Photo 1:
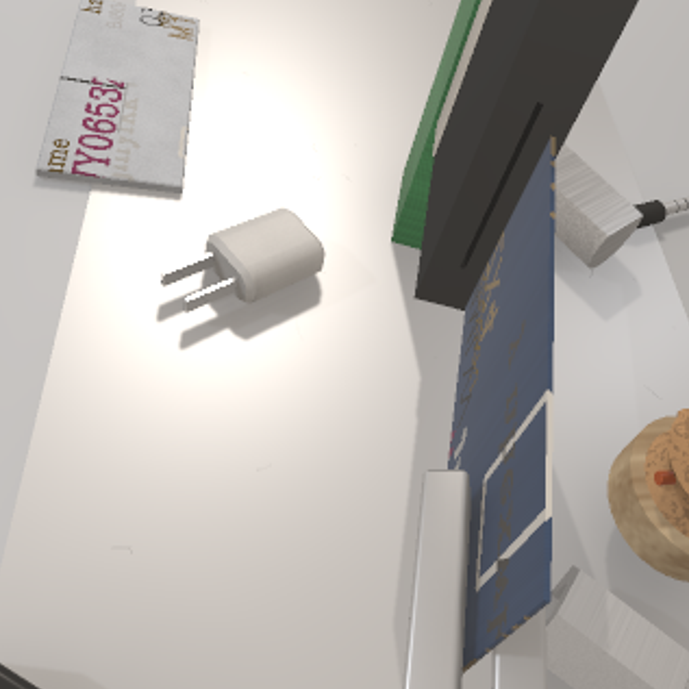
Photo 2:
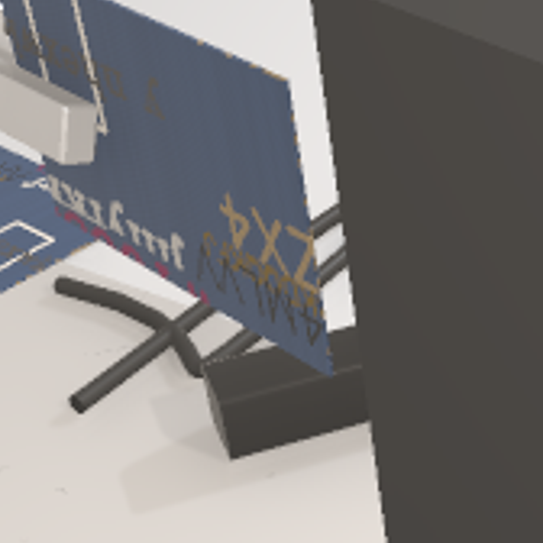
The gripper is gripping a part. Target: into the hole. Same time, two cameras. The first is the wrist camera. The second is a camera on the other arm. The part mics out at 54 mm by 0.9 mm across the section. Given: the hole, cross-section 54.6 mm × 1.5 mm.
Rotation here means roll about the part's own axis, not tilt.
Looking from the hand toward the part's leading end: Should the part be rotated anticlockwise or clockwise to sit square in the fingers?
anticlockwise
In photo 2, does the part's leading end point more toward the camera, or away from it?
toward
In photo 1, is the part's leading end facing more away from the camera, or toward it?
away
